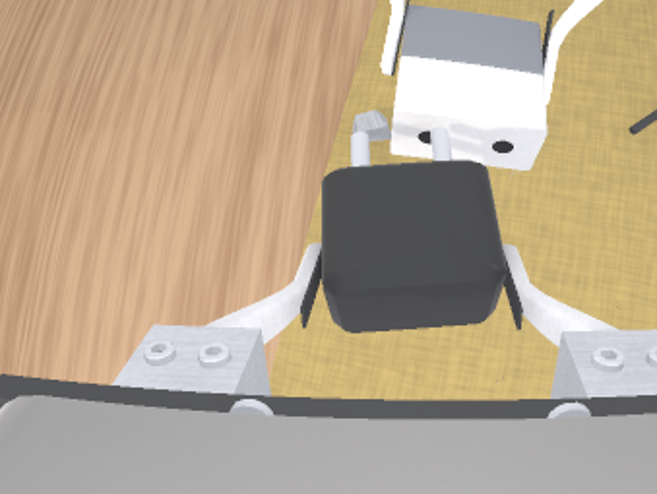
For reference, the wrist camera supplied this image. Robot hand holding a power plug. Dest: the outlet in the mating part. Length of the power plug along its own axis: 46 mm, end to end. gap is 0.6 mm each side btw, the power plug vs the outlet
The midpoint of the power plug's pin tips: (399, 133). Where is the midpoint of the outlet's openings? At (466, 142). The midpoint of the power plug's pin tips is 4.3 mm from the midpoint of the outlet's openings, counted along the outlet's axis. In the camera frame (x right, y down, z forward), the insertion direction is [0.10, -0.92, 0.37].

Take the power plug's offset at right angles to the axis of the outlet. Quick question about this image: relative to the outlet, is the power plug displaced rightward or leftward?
It's displaced leftward.
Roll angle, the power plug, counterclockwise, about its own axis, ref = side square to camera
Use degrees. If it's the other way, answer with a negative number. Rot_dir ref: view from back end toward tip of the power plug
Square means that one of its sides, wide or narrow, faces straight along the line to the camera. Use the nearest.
-3
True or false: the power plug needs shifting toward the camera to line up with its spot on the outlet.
False
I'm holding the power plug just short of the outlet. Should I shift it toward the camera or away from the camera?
I should shift it away from the camera.
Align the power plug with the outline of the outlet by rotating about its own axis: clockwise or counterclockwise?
Clockwise
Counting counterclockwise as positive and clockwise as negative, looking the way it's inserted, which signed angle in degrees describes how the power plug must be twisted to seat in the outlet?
-4°
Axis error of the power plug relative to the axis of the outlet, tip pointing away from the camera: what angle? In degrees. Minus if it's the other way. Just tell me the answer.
5
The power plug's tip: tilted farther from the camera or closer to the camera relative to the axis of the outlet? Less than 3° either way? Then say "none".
Farther
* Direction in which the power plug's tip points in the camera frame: [-0.07, -0.89, 0.46]
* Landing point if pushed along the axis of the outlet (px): (401, 119)
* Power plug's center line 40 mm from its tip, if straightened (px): (381, 290)
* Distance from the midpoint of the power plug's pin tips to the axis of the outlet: 18.1 mm
